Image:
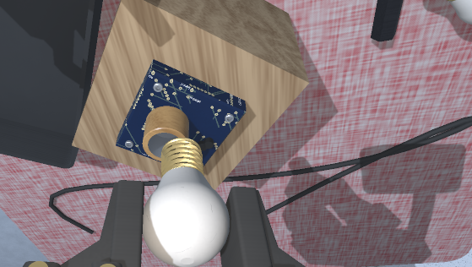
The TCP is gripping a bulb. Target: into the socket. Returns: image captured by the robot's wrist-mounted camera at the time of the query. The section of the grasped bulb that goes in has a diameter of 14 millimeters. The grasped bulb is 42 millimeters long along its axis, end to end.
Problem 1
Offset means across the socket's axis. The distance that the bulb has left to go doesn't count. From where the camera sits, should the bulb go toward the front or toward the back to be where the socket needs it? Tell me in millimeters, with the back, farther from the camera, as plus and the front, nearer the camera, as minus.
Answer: +25.0 mm
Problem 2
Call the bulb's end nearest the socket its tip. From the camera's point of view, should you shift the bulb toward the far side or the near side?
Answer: The far side
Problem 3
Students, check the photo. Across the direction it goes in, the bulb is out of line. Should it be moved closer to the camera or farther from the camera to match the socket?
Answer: Farther
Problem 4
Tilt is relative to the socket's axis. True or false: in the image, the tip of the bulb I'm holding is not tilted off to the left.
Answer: False
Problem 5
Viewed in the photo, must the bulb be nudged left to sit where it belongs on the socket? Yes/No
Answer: Yes
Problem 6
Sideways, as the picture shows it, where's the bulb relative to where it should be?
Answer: Too far right
